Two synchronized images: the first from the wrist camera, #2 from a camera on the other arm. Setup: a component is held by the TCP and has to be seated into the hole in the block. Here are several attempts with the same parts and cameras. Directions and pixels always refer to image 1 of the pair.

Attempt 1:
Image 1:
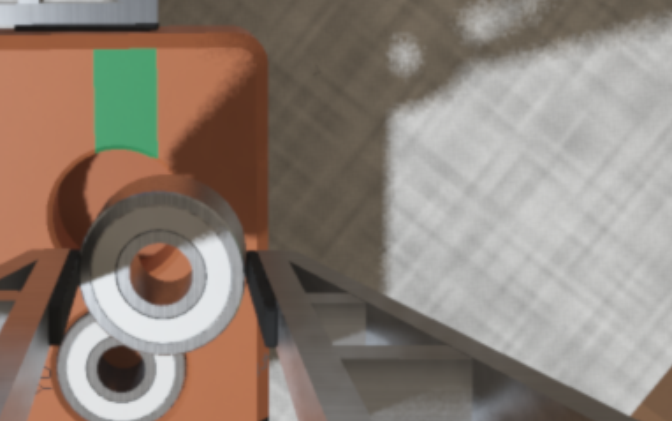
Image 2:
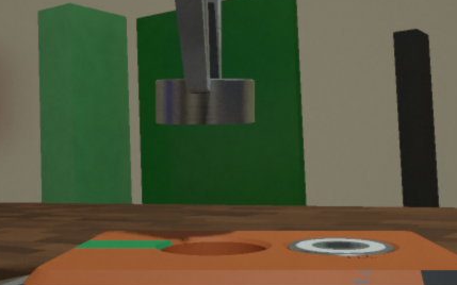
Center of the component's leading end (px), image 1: (167, 251)
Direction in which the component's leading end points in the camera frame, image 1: [0.11, -0.09, 0.99]
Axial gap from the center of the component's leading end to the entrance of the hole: 26 mm

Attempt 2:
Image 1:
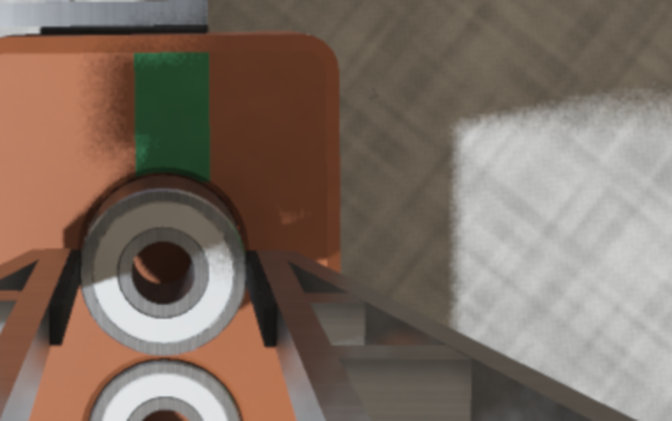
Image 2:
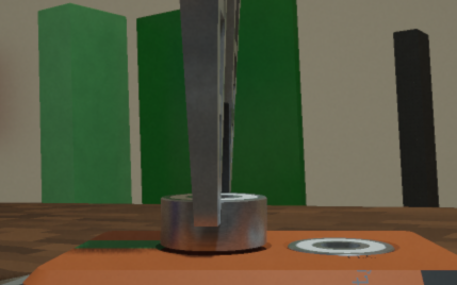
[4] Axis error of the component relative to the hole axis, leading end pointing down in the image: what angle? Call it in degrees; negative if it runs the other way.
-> 0
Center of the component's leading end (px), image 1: (163, 253)
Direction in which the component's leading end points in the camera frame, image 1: [0.01, -0.03, 1.00]
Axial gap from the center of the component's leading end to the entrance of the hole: 1 mm

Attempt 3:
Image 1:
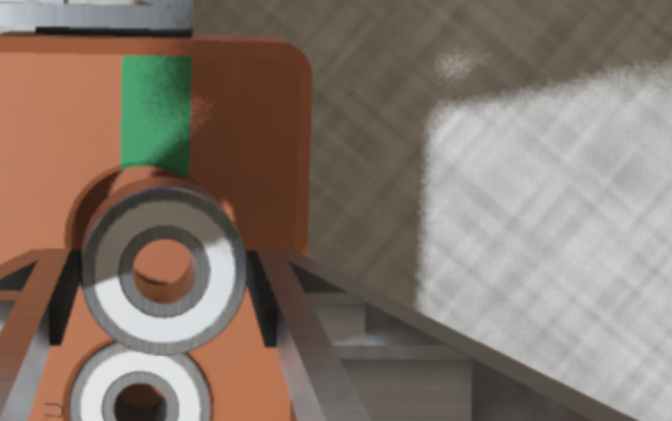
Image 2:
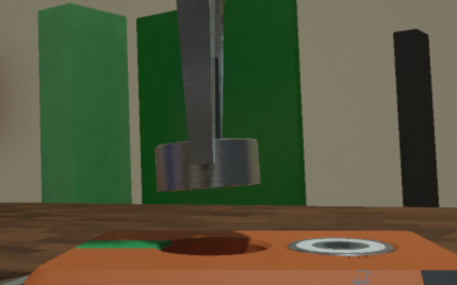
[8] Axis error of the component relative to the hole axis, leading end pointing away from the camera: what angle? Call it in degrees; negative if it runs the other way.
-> 4
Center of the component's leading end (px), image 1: (160, 255)
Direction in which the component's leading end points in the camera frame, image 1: [-0.05, 0.01, 1.00]
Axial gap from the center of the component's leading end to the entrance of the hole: 12 mm

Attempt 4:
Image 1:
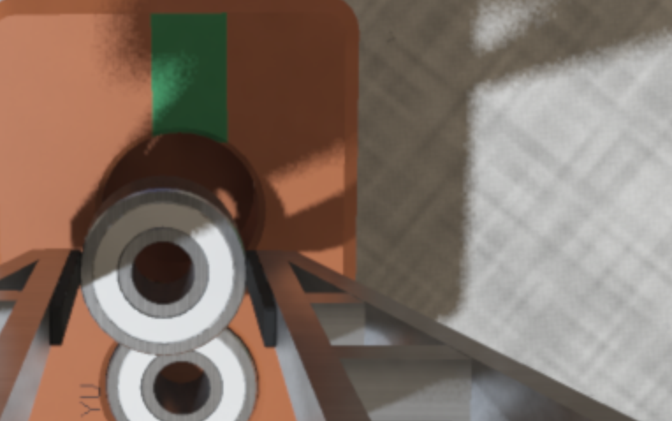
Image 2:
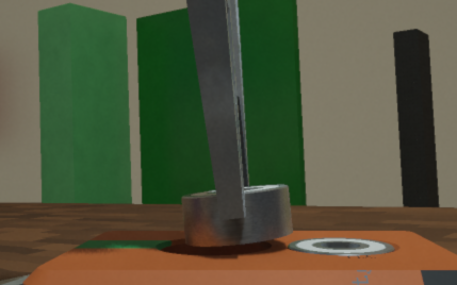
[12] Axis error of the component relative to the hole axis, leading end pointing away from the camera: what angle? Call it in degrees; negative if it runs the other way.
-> 6
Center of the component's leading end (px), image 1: (163, 253)
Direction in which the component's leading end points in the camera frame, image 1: [0.01, -0.03, 1.00]
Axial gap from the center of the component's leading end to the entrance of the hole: 2 mm
